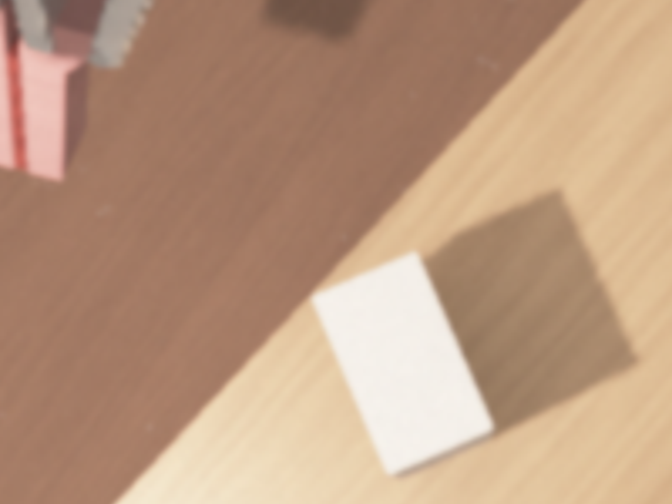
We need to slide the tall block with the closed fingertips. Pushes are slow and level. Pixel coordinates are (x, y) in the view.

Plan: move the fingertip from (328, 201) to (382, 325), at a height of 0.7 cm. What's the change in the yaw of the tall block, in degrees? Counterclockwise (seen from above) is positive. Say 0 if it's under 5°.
0
